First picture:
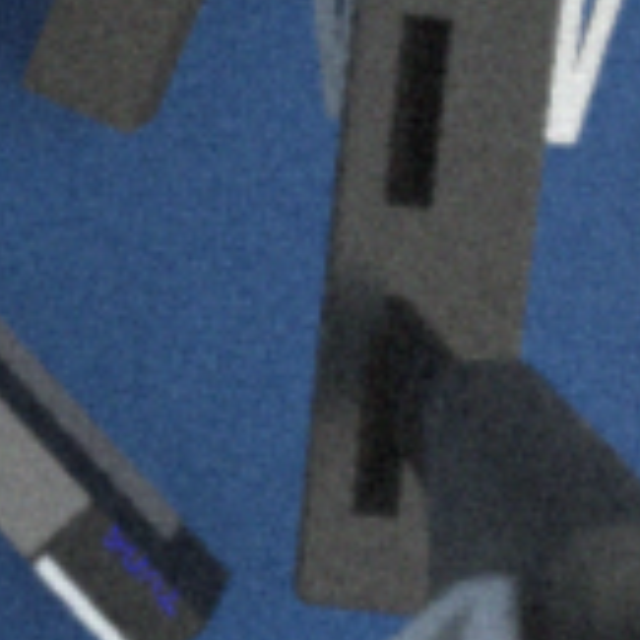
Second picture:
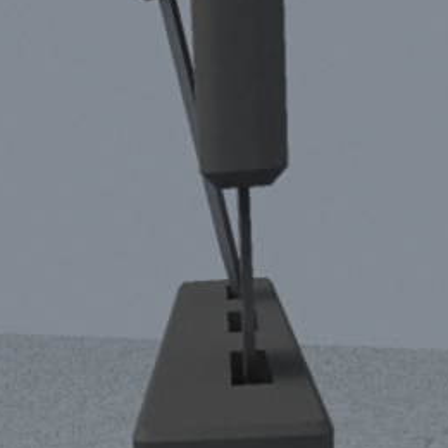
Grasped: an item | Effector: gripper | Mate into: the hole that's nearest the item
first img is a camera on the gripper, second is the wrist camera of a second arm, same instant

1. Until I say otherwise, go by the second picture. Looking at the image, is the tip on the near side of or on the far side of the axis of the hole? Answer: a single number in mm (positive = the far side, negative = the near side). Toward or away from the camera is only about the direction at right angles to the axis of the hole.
-7.4
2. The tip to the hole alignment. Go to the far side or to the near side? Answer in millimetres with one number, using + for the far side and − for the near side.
7.4
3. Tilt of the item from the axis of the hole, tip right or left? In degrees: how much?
11° right
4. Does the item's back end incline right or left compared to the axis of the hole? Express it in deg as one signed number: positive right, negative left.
-11
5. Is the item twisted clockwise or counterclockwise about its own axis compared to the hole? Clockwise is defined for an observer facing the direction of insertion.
counterclockwise
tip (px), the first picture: (391, 358)
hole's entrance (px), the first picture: (383, 426)
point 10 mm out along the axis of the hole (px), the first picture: (376, 444)
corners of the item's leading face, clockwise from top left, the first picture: (386, 294), (392, 294), (396, 420), (390, 420)
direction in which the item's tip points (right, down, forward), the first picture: [-0.12, -0.24, 0.96]
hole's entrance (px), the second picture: (238, 291)
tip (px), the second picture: (238, 294)
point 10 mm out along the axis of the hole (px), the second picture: (236, 242)
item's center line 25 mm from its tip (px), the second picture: (208, 168)
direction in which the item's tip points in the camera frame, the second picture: [0.26, 0.93, 0.24]
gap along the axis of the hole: 0.5 mm
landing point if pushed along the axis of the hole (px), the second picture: (239, 297)
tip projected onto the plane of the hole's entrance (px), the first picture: (392, 357)
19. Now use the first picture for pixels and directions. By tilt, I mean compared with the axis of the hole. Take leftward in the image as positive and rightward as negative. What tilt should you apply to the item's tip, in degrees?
-11°
